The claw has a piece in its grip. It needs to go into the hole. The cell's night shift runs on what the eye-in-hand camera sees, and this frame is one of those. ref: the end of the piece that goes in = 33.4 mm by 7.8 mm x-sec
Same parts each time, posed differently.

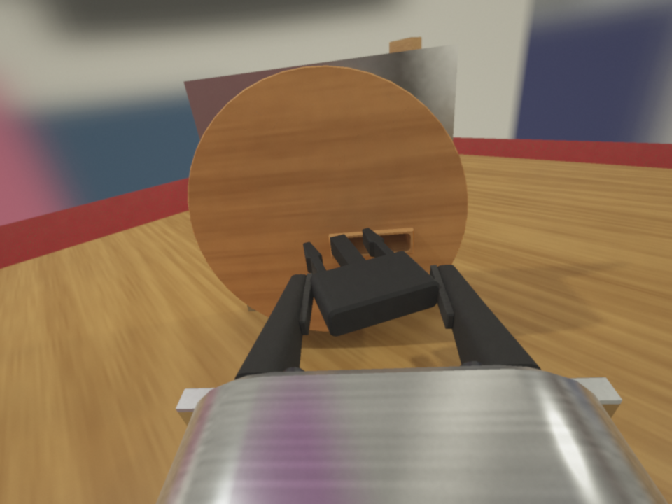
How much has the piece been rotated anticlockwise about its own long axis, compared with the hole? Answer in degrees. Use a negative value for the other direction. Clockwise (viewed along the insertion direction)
0
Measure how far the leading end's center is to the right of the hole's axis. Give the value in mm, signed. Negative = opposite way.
-15
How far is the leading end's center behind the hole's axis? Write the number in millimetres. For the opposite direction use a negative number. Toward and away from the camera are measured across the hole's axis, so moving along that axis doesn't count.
-4
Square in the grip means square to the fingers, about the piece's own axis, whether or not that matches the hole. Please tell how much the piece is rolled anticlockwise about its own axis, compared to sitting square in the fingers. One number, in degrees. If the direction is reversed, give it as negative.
-1
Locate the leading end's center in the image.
[337, 243]

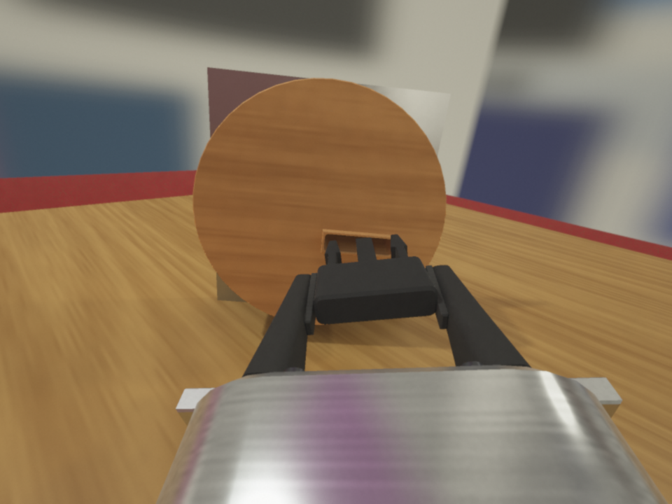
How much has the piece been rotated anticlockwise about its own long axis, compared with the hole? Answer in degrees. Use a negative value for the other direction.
12
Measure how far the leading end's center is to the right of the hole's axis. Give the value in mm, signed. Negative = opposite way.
2
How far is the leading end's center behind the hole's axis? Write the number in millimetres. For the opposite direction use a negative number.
-7
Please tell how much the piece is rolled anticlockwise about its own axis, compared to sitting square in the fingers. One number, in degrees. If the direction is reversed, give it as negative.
0
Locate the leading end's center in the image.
[363, 245]

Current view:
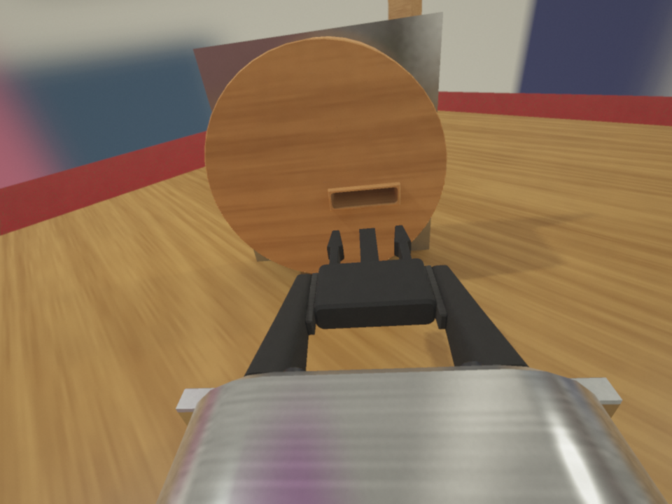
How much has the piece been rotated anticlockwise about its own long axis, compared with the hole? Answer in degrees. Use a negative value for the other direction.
0
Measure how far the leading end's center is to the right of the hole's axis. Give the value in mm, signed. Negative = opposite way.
0
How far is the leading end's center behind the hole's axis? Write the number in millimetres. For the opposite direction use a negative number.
0
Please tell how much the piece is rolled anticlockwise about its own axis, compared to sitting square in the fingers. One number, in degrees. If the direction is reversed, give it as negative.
0
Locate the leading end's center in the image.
[367, 235]

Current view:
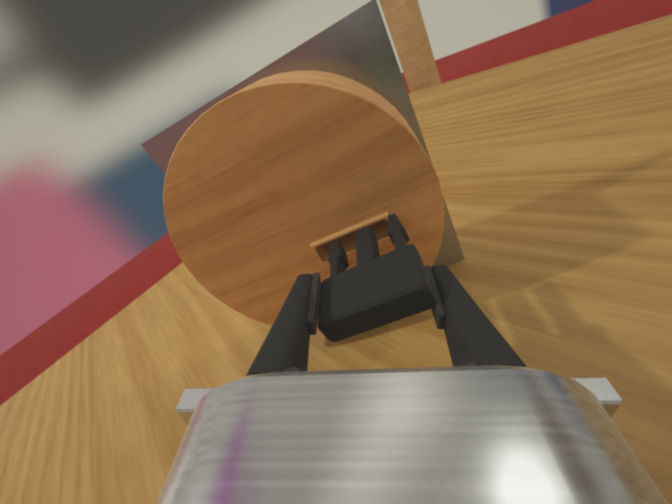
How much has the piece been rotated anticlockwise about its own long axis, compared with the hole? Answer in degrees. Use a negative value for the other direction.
3
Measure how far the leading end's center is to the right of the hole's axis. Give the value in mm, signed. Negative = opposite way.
6
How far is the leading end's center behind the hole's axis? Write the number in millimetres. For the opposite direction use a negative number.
-4
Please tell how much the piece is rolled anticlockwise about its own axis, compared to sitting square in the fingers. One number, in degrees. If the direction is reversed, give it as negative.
23
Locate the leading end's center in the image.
[366, 235]

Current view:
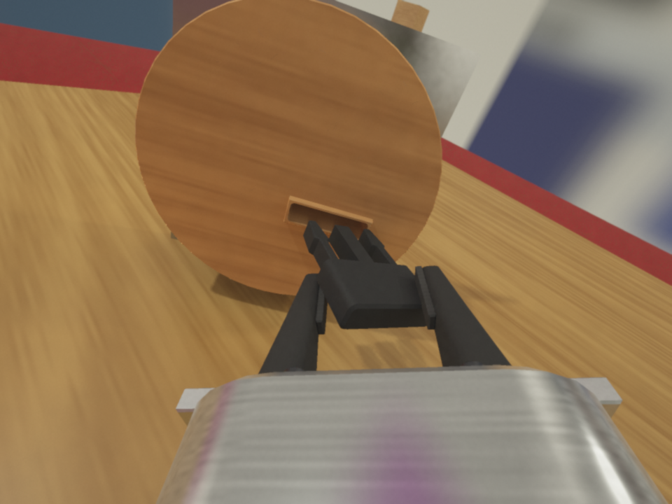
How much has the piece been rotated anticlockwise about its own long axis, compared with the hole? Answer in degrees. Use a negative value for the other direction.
-6
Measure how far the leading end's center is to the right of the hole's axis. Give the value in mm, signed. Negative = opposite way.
5
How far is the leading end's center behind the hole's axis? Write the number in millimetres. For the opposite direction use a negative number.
1
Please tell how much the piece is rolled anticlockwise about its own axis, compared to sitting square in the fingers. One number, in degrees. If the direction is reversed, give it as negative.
-31
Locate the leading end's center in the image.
[337, 232]

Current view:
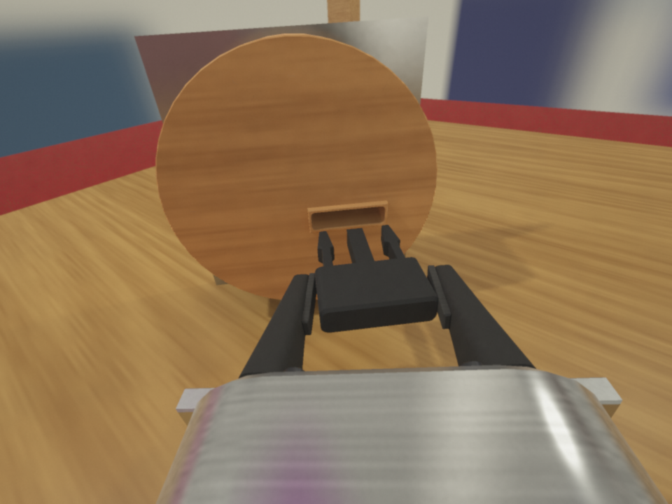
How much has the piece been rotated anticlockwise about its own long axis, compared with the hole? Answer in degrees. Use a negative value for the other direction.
0
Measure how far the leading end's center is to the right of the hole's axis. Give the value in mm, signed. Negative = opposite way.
0
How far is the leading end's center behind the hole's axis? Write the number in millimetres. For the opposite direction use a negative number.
0
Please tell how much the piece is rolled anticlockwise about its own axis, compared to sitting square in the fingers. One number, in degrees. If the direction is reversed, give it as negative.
-4
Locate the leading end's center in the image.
[354, 235]

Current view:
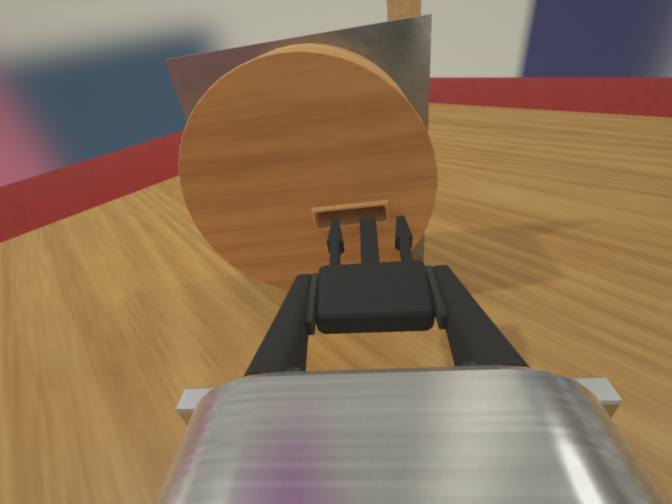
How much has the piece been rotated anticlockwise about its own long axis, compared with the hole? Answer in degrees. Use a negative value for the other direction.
-1
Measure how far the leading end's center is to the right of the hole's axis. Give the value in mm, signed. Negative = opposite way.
8
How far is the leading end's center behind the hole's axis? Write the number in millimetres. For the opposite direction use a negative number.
-9
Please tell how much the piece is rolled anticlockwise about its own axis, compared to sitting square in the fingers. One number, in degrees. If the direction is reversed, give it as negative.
0
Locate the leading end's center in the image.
[368, 225]

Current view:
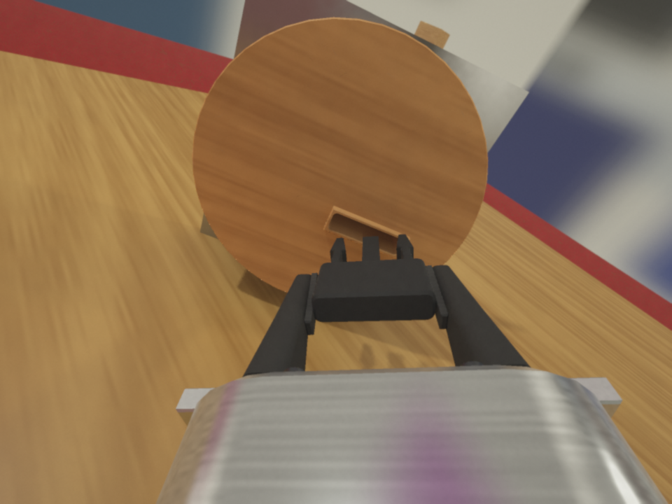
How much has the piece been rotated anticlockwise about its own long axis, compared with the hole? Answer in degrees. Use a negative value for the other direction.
29
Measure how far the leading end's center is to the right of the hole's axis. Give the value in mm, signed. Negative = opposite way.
2
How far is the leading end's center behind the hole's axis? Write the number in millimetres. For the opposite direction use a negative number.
1
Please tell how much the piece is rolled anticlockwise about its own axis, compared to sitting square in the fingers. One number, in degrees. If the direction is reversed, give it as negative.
0
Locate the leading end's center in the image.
[371, 244]
